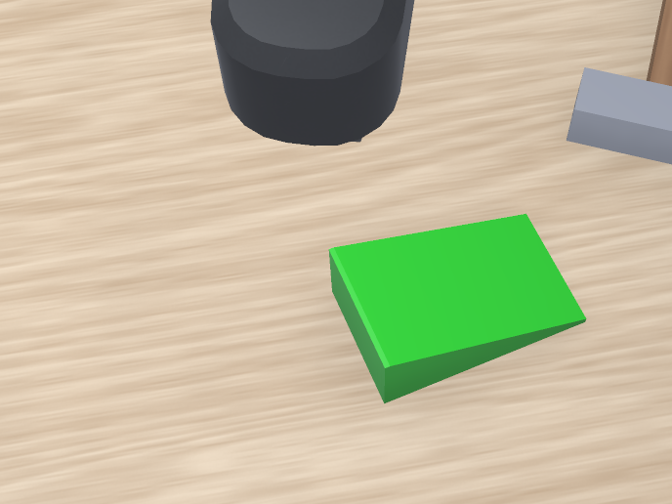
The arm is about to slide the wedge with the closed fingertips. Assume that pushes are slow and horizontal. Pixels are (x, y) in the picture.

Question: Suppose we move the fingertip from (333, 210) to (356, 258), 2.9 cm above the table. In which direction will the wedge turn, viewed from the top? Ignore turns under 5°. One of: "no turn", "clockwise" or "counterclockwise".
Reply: counterclockwise
